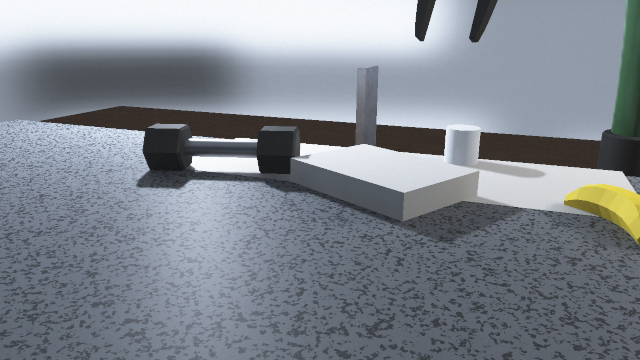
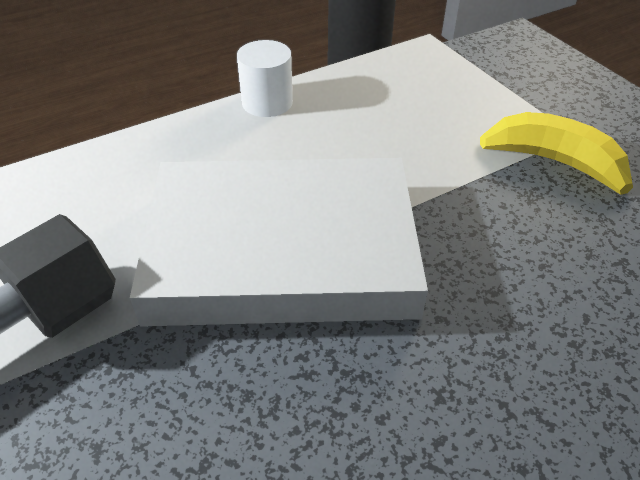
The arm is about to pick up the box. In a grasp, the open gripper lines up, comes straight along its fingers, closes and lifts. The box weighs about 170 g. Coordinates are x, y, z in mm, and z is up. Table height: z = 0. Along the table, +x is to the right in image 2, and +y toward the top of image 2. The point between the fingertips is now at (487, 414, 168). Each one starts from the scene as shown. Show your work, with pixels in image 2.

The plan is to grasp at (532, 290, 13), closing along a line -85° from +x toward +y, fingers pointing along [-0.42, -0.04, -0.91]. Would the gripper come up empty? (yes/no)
Open fingertips: (284, 172) and (289, 238)
Their height above the table: 13 mm
Way in: a finger hits the box at (309, 225).
Answer: yes

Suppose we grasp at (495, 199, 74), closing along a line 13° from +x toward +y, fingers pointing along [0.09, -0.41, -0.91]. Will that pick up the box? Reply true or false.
Open fingertips: (145, 245) and (272, 225)
Their height above the table: 74 mm
Way in: clear.
Between the pads: nothing. They close 46 mm short of it.
Answer: false
